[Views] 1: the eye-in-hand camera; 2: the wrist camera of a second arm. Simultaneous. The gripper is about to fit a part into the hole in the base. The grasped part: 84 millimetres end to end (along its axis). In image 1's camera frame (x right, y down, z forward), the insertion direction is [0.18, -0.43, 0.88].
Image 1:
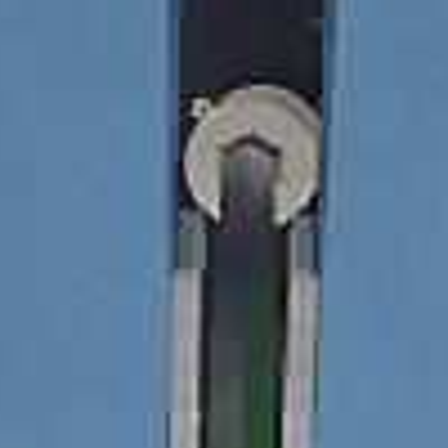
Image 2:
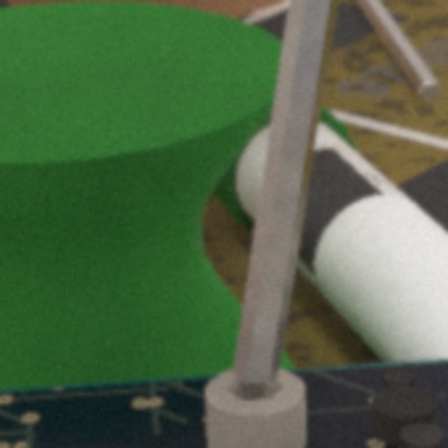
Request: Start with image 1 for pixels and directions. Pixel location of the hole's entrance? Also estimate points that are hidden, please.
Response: (250, 166)
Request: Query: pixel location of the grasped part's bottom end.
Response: (248, 169)
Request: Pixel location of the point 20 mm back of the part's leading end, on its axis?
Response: (245, 288)
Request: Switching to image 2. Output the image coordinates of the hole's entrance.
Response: (255, 387)
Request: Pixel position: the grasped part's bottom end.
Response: (254, 379)
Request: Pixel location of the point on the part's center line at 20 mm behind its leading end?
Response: (284, 187)
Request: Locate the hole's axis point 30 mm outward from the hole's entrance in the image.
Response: (246, 106)
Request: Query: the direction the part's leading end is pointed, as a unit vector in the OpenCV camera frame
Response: [-0.13, 0.91, 0.39]
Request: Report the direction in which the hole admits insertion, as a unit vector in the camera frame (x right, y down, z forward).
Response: [0.05, 0.84, 0.54]
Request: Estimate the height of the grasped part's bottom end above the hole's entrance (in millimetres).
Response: 1.0
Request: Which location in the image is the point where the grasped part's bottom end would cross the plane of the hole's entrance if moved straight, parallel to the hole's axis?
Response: (255, 387)
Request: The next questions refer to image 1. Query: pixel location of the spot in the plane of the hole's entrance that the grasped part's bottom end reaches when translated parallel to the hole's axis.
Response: (250, 166)
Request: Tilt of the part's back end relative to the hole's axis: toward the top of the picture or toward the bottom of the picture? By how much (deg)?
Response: 11 degrees down
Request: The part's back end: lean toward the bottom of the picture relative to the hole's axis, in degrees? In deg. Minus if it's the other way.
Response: 11
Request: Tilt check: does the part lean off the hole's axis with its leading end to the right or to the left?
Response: left
